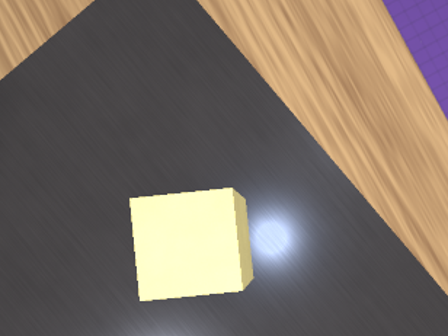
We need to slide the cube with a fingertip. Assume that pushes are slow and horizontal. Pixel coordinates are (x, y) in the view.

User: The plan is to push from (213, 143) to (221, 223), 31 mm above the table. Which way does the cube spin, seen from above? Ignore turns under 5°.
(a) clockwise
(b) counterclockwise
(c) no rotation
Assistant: a
